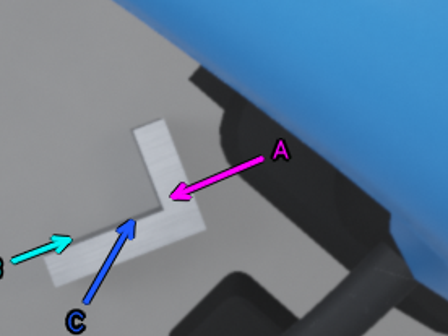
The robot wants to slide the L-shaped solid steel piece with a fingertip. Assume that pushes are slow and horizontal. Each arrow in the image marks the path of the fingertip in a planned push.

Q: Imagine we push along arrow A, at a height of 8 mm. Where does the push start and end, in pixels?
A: From [261, 158] to [173, 196]

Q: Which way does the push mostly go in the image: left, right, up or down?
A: left

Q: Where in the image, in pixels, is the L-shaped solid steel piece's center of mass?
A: [136, 213]

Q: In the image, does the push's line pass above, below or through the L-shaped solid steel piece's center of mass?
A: Through it

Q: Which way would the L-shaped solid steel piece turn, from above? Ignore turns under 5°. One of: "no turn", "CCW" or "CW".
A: no turn
